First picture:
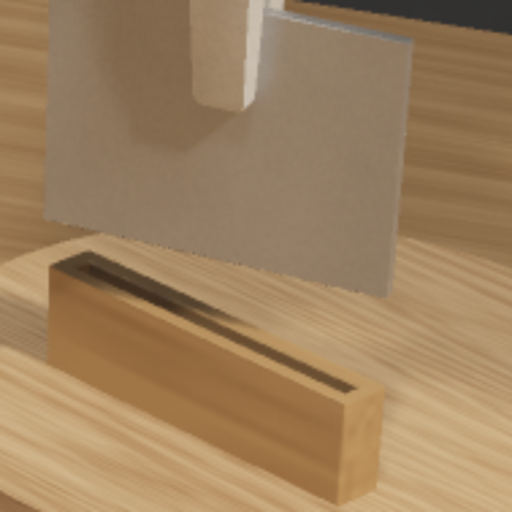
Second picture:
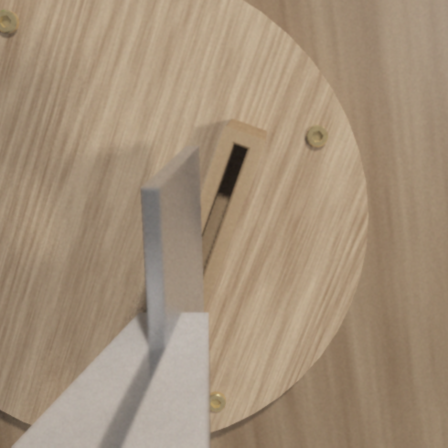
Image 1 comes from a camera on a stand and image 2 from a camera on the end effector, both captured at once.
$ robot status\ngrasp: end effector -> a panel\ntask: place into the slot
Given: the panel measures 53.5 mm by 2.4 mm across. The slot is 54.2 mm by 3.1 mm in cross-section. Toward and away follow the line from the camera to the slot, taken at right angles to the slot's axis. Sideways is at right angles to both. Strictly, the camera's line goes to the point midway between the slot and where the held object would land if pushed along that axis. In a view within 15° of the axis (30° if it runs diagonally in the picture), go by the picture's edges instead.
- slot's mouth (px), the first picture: [213, 324]
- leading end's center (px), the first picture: [216, 256]
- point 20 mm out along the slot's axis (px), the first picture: [219, 198]
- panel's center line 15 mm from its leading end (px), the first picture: [221, 159]
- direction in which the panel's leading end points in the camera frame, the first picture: [-0.09, 0.85, 0.51]
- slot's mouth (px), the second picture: [197, 267]
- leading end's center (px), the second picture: [197, 284]
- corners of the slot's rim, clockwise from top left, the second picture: [233, 143], [248, 149], [165, 380], [151, 376]
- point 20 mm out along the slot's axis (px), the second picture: [183, 303]
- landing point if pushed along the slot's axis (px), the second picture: [204, 265]
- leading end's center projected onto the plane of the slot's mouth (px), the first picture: [212, 328]
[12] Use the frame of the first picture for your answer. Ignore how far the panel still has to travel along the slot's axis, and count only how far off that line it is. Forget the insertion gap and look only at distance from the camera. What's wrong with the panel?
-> Too close to the camera.
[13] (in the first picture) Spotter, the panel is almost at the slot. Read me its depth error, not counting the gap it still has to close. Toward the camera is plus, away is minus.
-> +1.4 mm
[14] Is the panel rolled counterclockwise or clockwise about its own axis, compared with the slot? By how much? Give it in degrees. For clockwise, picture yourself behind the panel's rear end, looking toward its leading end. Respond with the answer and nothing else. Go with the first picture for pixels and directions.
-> counterclockwise, 20°
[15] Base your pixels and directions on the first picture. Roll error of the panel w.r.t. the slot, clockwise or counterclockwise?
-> counterclockwise
